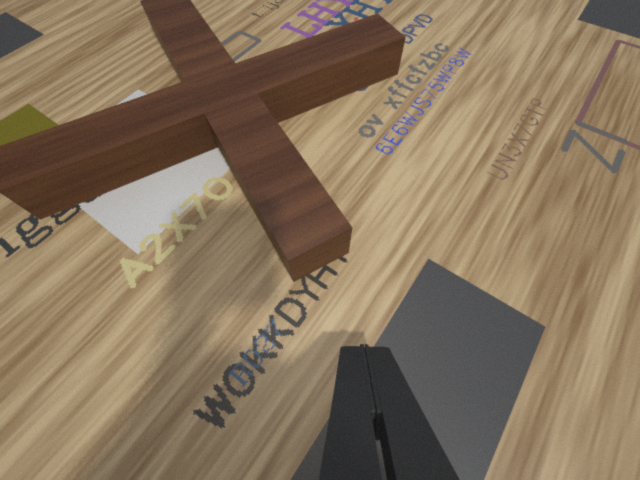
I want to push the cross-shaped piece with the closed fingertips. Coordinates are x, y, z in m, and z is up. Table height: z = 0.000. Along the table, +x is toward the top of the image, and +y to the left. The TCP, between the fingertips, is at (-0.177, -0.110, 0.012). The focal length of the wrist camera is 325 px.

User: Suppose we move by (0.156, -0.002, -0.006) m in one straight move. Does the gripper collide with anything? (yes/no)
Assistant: yes

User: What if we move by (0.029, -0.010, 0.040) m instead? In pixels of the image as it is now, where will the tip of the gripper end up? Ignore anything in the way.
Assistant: (425, 176)

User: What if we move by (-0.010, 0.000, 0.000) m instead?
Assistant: (364, 394)

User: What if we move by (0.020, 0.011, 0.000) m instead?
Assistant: (323, 284)
